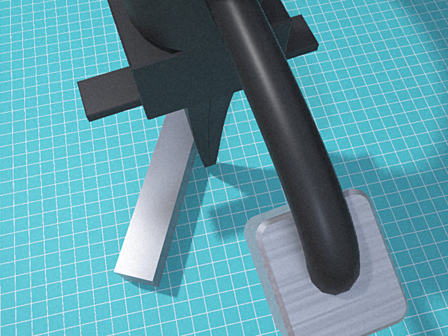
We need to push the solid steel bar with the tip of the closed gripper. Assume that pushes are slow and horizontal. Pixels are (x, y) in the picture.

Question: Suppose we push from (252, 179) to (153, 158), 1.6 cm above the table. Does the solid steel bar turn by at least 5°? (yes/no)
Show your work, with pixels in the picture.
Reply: In the picture, it goes mostly left.
The center of mass is at (164, 192).
The push's line passes above the center of mass.
Pushing left, above the center of mass, turns it counterclockwise.
Answer: yes
